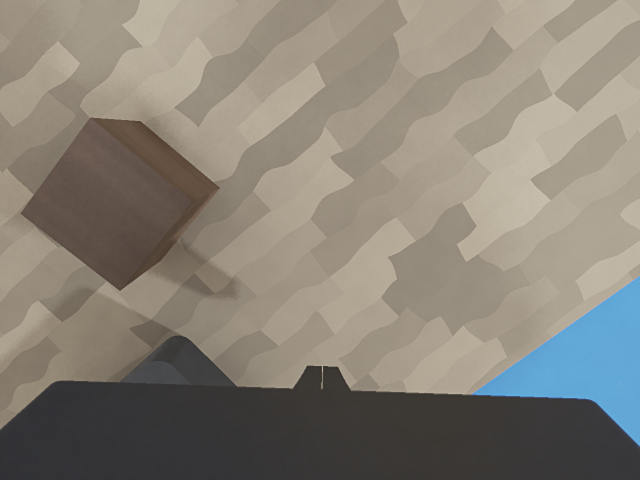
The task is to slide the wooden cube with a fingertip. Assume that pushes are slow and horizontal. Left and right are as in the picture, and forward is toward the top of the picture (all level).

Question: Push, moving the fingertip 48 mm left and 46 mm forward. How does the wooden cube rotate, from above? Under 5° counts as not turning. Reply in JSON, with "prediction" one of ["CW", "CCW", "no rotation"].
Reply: {"prediction": "no rotation"}

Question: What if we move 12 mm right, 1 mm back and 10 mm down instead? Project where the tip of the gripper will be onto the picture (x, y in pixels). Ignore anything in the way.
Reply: (361, 360)

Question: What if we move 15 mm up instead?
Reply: (321, 401)
